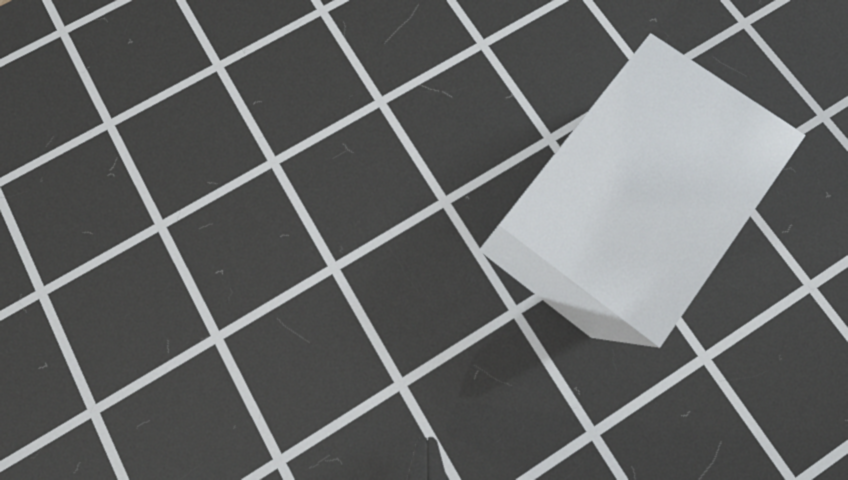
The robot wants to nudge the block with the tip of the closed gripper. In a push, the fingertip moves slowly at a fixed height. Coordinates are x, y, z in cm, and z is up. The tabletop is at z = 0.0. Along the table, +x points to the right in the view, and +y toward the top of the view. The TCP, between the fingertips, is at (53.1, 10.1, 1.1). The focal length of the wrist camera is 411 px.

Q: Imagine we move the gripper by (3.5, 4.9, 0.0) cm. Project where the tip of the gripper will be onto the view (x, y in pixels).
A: (546, 264)

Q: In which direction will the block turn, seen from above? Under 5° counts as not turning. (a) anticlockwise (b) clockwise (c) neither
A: c

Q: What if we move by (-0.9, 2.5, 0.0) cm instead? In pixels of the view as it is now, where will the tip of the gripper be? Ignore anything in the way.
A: (394, 349)

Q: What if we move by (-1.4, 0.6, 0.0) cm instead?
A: (374, 421)

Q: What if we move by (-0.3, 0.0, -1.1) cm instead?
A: (418, 434)

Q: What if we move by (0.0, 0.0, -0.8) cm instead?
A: (427, 437)
